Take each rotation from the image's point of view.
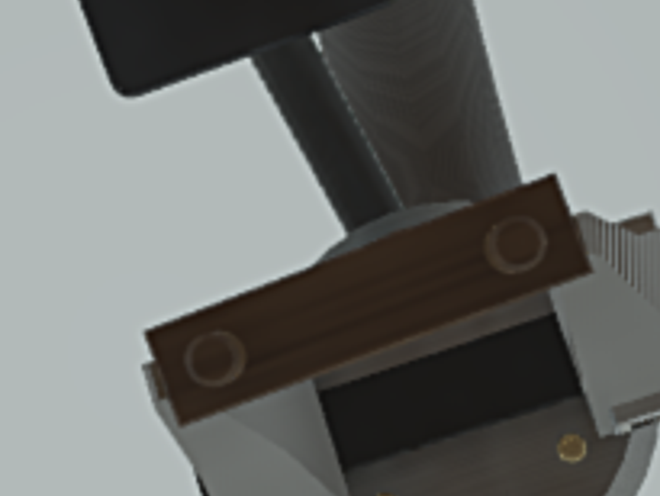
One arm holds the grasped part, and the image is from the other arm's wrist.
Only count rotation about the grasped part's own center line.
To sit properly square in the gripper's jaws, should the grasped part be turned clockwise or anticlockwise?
clockwise
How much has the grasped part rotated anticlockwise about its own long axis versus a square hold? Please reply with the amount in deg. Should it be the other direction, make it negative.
2
